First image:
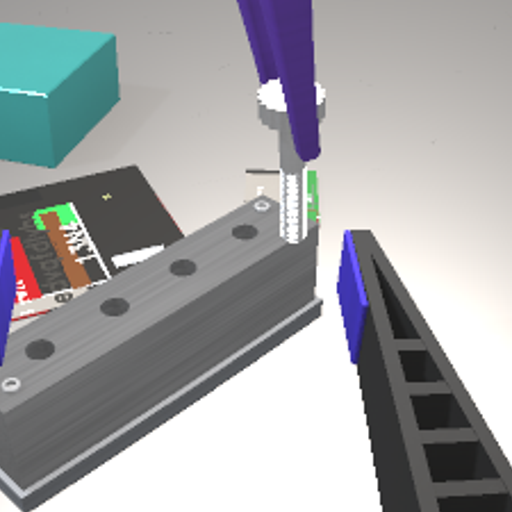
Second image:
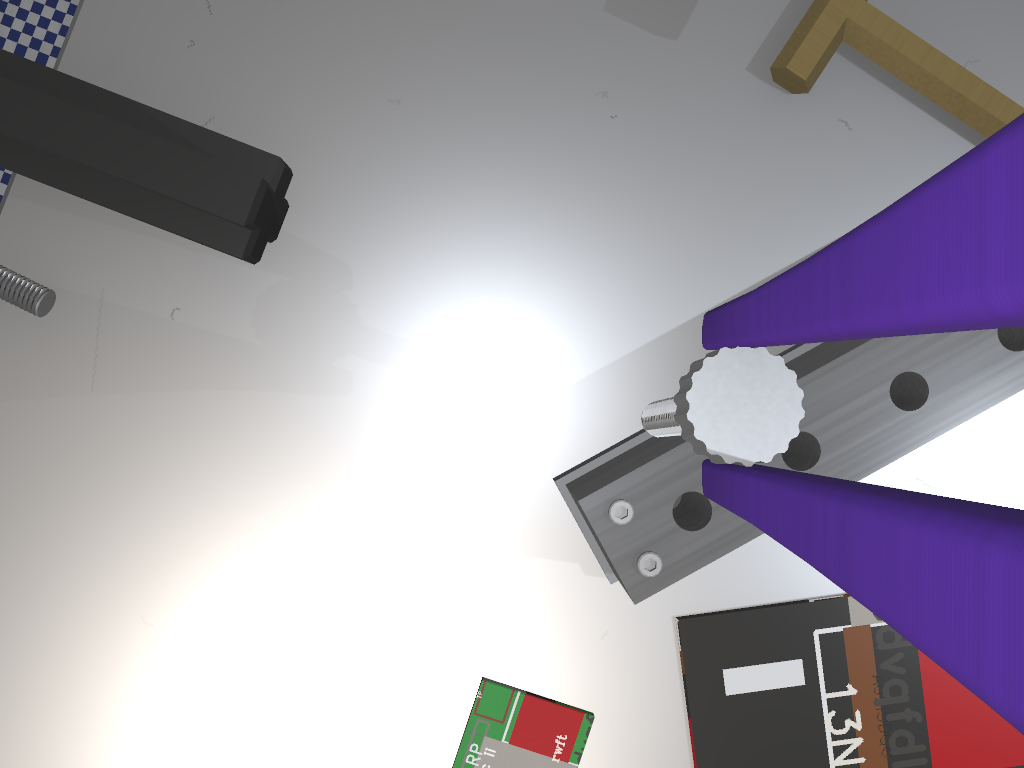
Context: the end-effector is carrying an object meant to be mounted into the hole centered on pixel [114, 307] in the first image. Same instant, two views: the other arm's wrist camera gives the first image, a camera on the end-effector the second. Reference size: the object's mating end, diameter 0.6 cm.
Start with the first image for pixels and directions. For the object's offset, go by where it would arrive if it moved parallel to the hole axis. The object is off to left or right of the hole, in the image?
Right
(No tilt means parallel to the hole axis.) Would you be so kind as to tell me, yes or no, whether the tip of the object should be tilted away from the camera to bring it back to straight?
No
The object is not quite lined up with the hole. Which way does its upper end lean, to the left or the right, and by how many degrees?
To the left, 3°
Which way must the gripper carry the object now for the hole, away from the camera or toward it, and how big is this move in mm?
Toward the camera, 14.8 mm.
